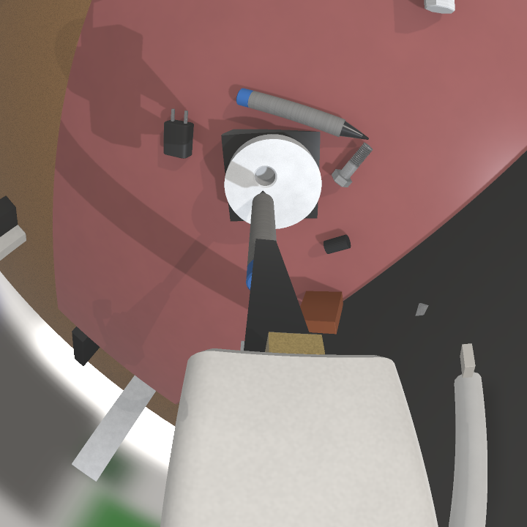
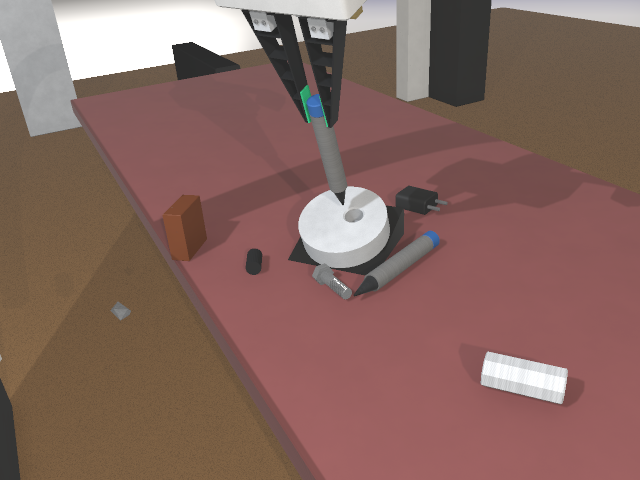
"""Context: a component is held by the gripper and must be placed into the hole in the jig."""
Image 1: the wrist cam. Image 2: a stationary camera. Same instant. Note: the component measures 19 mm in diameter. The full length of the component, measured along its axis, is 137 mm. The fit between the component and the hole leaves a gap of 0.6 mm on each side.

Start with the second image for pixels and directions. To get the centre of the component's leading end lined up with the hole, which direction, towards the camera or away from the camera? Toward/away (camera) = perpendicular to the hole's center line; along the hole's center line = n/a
Towards

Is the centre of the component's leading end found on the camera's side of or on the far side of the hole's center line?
Far side
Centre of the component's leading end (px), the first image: (263, 191)
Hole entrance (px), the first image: (265, 177)
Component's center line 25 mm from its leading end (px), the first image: (262, 202)
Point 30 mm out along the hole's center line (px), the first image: (265, 187)
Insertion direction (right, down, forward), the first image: [0.00, -0.59, 0.81]
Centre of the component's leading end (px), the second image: (343, 204)
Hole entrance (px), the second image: (353, 214)
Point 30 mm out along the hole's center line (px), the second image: (348, 194)
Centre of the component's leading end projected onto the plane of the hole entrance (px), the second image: (344, 211)
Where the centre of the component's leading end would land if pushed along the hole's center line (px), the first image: (263, 187)
